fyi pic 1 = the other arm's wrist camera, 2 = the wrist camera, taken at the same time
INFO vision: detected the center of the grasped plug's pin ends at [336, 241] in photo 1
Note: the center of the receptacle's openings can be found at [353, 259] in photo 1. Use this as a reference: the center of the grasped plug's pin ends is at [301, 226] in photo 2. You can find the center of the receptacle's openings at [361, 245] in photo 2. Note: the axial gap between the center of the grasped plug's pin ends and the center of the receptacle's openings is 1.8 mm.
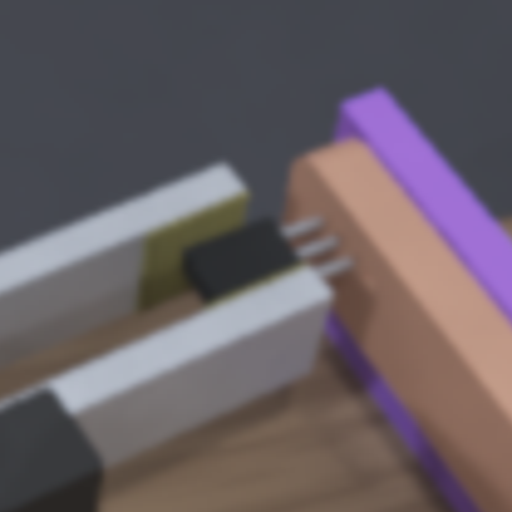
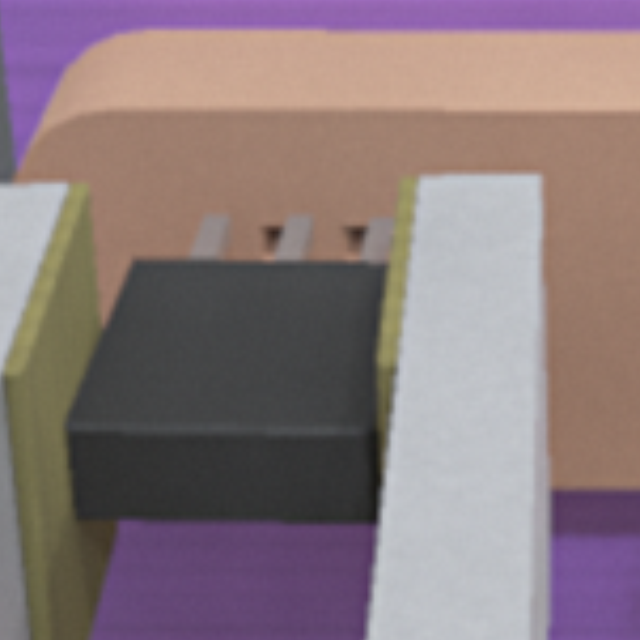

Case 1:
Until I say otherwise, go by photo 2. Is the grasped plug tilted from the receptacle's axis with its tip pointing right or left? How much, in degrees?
right, 1°
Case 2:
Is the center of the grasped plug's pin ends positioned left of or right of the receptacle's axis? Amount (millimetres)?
left, 3.9 mm
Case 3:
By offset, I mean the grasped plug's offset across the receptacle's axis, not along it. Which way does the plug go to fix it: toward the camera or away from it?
Away from the camera, 1.3 mm.
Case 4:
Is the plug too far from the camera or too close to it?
Too close to the camera, by 1.3 mm.
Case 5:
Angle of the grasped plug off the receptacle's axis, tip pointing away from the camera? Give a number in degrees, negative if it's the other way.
0
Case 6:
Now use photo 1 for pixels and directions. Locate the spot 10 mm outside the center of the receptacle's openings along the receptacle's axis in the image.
[305, 279]
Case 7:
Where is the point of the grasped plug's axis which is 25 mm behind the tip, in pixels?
[212, 289]
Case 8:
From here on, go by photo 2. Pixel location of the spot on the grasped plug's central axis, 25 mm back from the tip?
[227, 458]
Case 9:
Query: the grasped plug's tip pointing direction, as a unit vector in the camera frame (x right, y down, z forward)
[0.02, -0.41, 0.91]
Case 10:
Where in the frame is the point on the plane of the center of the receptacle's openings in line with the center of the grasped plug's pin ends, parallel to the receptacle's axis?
[305, 211]
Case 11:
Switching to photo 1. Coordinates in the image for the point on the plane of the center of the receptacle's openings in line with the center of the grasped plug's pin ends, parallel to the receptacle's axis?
[345, 237]
